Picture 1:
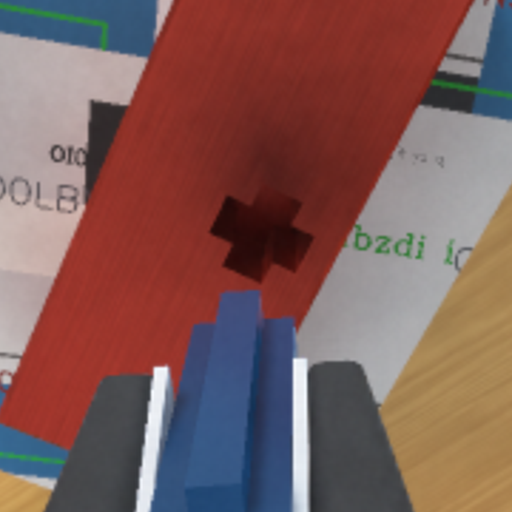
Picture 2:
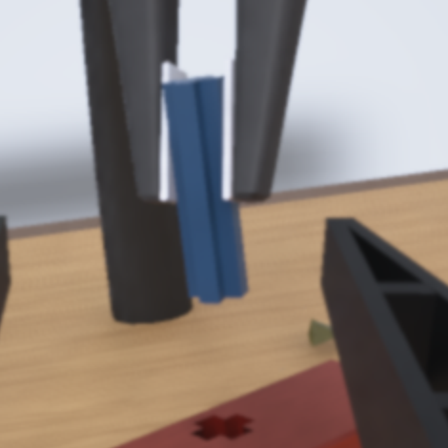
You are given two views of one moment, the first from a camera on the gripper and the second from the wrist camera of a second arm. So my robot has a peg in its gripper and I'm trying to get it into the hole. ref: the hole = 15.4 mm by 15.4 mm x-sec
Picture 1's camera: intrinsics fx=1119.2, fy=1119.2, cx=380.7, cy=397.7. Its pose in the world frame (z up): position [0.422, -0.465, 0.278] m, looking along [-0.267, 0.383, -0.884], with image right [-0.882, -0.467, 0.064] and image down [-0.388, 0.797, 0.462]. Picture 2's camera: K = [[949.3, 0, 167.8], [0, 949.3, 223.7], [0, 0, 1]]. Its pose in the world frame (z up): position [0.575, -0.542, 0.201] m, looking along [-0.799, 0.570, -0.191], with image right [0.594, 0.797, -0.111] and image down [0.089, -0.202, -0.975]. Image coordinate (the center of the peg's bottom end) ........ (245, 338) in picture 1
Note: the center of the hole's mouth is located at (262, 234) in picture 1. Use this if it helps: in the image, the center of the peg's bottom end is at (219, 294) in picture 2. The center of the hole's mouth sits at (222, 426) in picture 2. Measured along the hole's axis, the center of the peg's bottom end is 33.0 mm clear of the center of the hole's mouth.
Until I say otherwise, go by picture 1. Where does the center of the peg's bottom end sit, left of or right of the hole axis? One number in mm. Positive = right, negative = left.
-0.9
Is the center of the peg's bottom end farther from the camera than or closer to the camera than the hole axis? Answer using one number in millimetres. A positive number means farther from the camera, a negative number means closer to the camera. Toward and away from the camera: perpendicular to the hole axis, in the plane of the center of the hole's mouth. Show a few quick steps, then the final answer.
Picture 1: tip at (245, 338), hole at (262, 234)
Picture 2: tip at (219, 294), hole at (222, 426)
Let g be the gap along the axis, d the offset away from picture 1's camera, and s the offset to the right in picture 1
s ≈ -0.9 mm
In picture 1 it looks 14.0 mm out along the axis: 0.33 g + 0.94 d + 0.01 s = 14.0
In picture 2 it looks 31.2 mm out along the axis: 0.92 g + 0.33 d + 0.21 s = 31.2
Solving: g = 32.9 mm, d = 3.3 mm
So: 3.3
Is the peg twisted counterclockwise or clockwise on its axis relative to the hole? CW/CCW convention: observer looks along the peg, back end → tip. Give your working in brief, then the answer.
Across its tip, its midline runs from (195, 341) to (295, 334)
Matched to the hole, that would run from (199, 317) to (291, 358)
So it's rolled about 31° counterclockwise
So: counterclockwise
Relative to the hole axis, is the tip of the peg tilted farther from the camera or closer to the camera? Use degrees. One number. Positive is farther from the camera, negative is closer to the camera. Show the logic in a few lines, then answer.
Tip at (245, 338)
30 mm back along its center line: (233, 440)
If it were straight, that would be at (234, 449)
The difference has a component of 9.1 px closer to the camera
At about 7.78 px/mm, that's 9.1 / 7.78 = 1.2 mm
Its back end leans asin(1.2 / 30) = 2° that way, so its tip points farther from the camera
So: 2
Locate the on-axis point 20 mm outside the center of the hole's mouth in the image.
(257, 280)
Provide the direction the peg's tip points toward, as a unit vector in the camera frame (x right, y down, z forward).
[-0.06, -0.43, 0.90]
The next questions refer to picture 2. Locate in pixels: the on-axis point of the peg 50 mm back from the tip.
(194, 87)
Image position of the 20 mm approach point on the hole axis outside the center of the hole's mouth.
(214, 349)
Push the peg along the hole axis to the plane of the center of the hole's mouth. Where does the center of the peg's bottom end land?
(232, 422)
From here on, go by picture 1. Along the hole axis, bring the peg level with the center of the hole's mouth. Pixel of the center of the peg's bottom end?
(254, 253)
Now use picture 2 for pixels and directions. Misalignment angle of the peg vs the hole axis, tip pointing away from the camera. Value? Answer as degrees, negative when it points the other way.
2
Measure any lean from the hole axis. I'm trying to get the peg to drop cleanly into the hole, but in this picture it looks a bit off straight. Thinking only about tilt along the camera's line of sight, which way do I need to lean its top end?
Away from the camera
